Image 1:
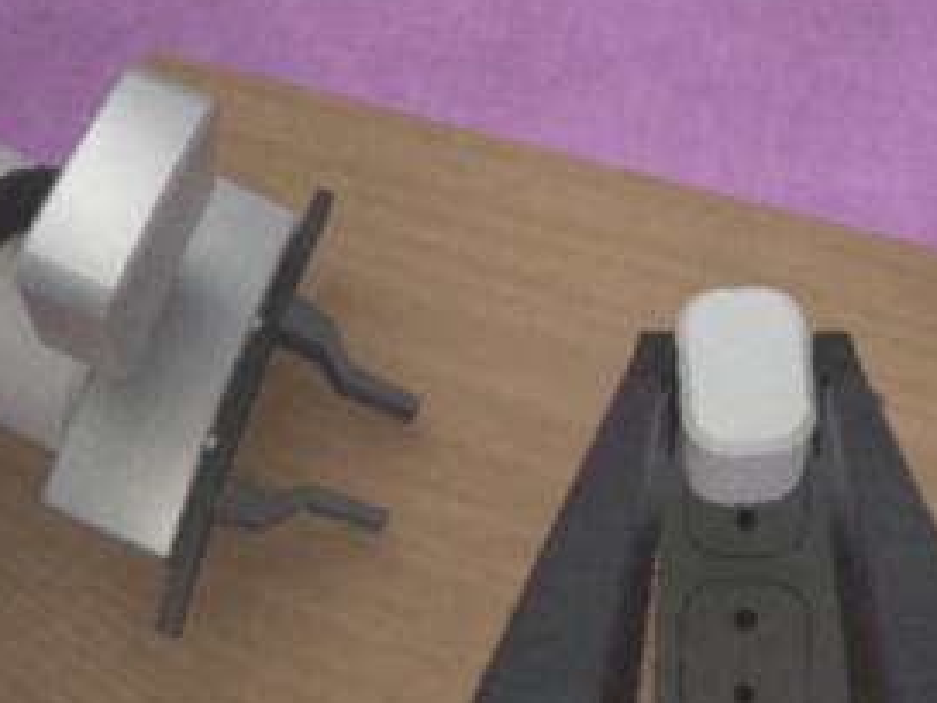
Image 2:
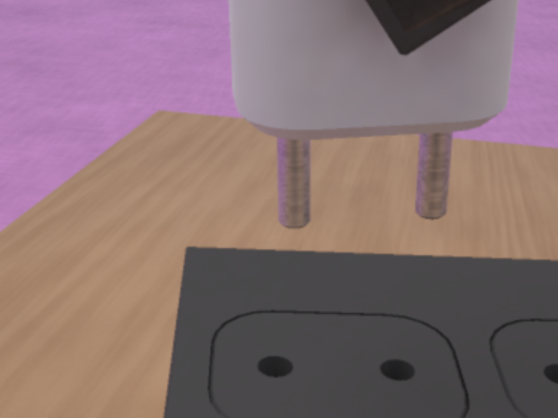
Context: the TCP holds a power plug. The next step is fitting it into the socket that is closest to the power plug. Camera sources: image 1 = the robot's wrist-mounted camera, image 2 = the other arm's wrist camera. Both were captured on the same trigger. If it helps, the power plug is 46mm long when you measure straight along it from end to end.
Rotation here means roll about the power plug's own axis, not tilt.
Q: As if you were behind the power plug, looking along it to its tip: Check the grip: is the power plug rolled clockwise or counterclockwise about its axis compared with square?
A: Counterclockwise
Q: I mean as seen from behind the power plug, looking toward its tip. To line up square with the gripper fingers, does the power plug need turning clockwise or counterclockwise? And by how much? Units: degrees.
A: Clockwise, 5 degrees
